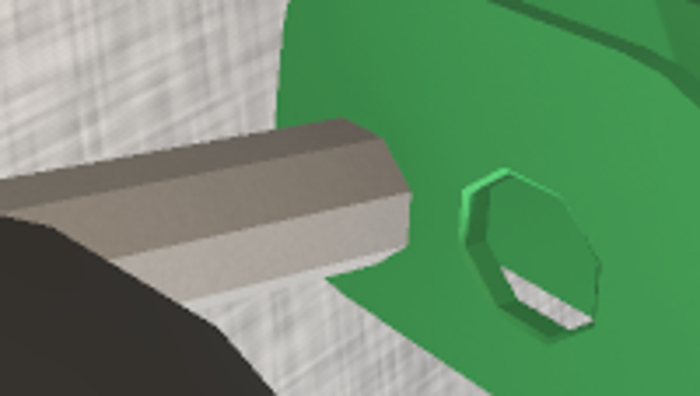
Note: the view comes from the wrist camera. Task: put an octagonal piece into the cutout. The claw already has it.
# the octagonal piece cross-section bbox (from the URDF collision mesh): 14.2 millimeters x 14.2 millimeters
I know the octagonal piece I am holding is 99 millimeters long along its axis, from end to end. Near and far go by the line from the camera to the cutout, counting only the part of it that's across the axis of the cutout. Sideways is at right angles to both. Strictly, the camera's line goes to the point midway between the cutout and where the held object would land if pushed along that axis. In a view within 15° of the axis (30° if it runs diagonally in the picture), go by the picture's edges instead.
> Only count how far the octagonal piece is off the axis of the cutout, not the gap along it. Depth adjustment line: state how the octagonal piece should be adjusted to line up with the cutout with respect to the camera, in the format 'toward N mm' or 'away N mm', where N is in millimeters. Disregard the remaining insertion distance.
toward 13.7 mm
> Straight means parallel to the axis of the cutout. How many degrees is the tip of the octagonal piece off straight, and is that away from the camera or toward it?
2°, toward the camera
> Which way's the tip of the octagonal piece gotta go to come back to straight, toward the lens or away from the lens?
Away
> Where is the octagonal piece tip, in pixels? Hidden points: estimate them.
(358,189)
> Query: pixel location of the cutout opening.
(525,254)
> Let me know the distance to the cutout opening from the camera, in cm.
16.8 cm
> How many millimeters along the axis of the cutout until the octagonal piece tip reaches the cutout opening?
5.5 mm
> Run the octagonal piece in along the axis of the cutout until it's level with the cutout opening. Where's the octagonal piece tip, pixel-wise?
(390,181)
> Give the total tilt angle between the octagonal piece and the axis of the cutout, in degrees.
2°
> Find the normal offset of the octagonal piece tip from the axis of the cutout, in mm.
17.1 mm
